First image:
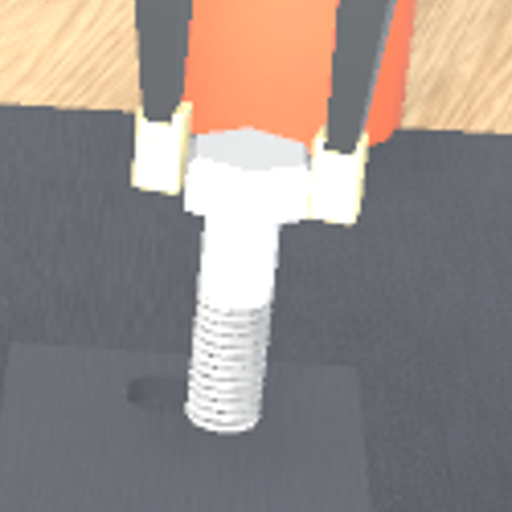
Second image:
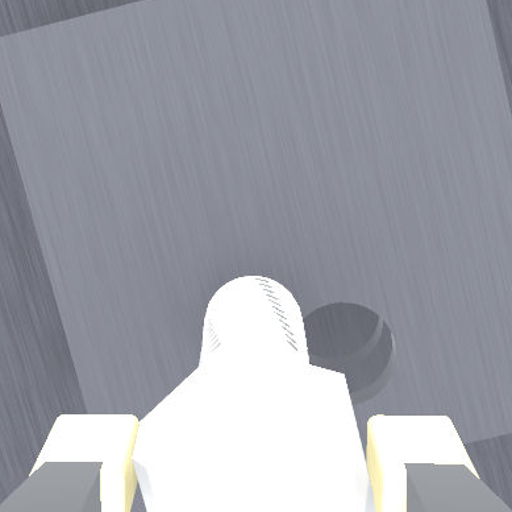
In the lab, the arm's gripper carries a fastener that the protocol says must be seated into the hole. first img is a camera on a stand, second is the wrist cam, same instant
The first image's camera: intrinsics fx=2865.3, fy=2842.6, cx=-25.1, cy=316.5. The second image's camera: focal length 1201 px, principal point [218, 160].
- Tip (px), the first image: [222, 416]
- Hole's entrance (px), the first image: [163, 394]
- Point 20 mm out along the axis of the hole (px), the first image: [170, 312]
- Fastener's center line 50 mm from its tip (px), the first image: [244, 202]
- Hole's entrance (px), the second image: [342, 354]
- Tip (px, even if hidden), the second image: [252, 321]
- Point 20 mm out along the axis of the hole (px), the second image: [353, 397]
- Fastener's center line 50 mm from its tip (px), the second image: [255, 452]
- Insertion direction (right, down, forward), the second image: [0.02, -0.15, 0.99]
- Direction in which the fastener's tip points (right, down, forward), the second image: [0.02, -0.18, 0.98]
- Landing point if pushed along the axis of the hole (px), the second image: [252, 320]
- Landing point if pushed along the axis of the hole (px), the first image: [222, 418]
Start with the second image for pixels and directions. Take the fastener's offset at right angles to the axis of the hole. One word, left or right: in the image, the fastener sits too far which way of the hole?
left
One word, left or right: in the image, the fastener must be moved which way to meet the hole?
right
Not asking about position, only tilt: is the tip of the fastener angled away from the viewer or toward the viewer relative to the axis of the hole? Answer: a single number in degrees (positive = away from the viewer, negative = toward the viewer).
-2
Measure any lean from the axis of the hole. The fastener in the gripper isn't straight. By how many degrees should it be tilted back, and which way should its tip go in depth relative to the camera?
2°, tip away from the camera
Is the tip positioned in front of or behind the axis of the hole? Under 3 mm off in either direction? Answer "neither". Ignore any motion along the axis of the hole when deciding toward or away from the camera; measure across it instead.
In front
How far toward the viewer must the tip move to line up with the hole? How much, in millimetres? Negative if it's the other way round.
-7.5
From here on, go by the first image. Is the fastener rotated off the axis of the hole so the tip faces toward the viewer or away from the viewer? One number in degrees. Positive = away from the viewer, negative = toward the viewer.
-2
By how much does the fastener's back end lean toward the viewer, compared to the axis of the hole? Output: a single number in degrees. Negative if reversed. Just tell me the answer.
-2
